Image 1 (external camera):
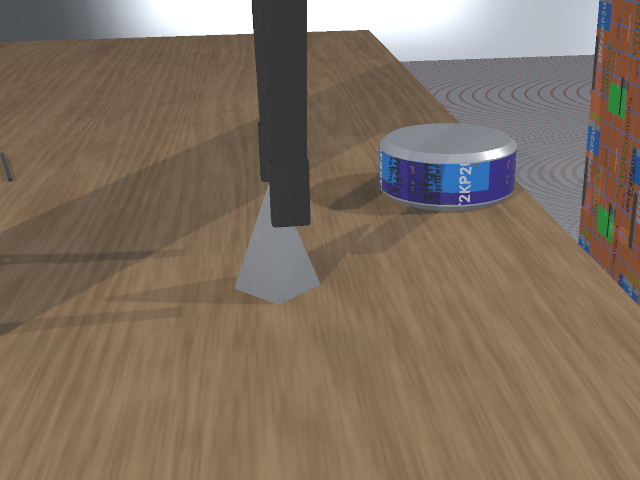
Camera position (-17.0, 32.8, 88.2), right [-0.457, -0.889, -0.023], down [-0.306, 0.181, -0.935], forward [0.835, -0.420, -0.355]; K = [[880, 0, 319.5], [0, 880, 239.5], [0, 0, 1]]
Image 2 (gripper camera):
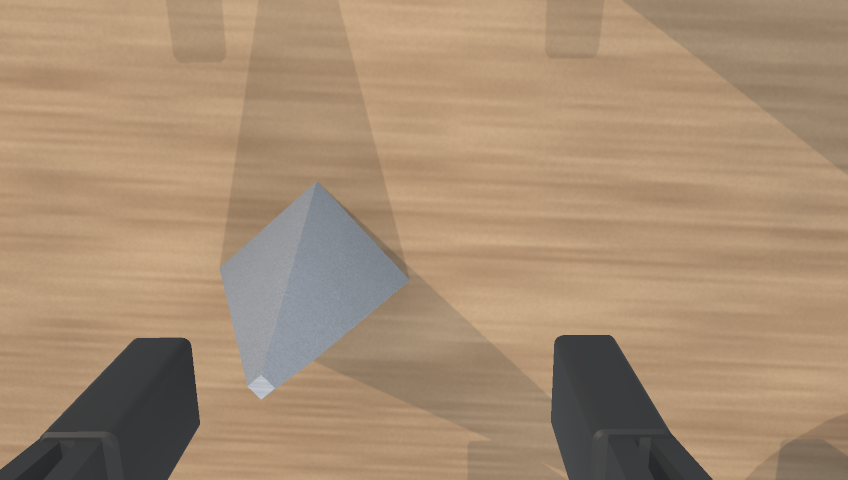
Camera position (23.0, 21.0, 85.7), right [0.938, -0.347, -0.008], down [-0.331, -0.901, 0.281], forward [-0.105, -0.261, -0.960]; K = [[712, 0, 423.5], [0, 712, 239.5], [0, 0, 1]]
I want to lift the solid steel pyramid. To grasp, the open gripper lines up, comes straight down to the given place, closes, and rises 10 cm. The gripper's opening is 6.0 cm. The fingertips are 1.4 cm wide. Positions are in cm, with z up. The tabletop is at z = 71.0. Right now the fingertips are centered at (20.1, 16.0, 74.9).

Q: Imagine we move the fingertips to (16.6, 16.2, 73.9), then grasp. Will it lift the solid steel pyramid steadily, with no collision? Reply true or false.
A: false

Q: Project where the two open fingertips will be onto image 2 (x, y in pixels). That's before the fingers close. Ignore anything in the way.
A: (40, 411) and (360, 409)

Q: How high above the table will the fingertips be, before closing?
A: 2.9 cm

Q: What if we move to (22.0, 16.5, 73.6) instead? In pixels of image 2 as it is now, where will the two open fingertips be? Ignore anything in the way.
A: (303, 294) and (634, 291)
